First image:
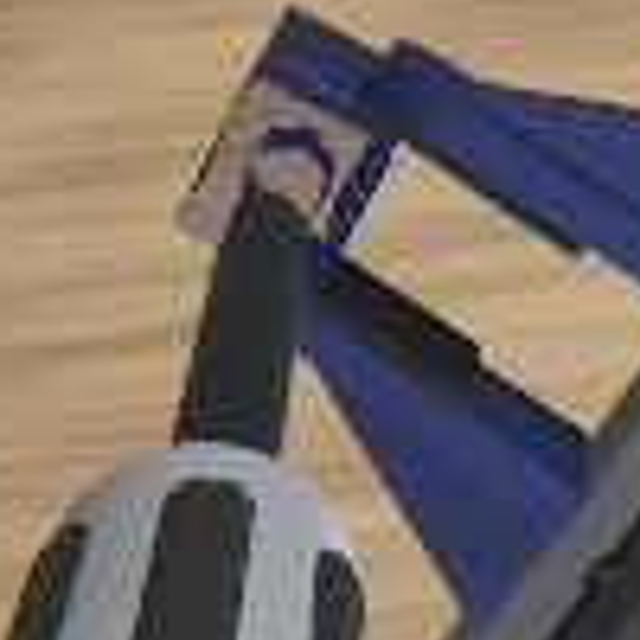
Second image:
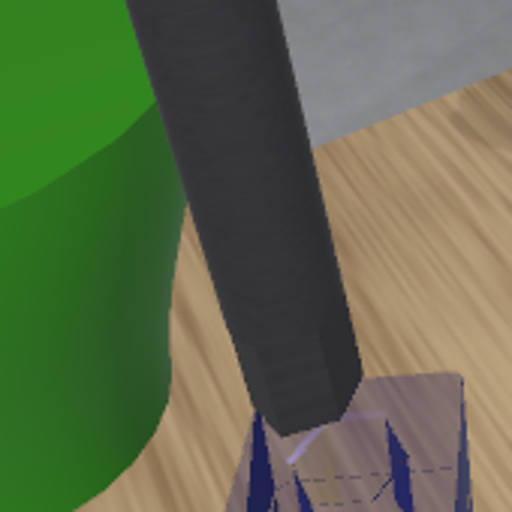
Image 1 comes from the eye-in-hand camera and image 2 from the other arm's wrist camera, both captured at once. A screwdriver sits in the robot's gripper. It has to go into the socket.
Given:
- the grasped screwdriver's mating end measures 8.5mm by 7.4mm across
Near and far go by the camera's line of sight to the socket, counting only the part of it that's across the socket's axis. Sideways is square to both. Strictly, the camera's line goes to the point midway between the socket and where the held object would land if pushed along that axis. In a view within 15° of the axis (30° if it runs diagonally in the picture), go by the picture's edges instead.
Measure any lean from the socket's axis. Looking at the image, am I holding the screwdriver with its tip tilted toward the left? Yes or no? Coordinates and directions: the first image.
Yes
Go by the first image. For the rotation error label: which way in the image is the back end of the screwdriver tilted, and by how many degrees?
Right, 3°
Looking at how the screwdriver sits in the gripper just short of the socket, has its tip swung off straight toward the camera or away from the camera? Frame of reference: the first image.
Its tip has swung 4° toward the camera.
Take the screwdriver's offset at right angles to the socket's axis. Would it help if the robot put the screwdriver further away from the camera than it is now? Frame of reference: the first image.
No
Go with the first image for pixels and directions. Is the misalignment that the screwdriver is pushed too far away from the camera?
Yes
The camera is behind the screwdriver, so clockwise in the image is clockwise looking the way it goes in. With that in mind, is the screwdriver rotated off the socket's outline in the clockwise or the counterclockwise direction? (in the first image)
It's rotated off in the counterclockwise direction.
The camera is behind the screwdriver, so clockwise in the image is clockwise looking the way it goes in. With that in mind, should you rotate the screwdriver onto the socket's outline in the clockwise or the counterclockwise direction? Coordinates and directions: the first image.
Rotate it in the clockwise direction.
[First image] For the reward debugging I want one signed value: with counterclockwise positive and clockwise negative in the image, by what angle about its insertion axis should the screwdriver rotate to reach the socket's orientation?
-13°
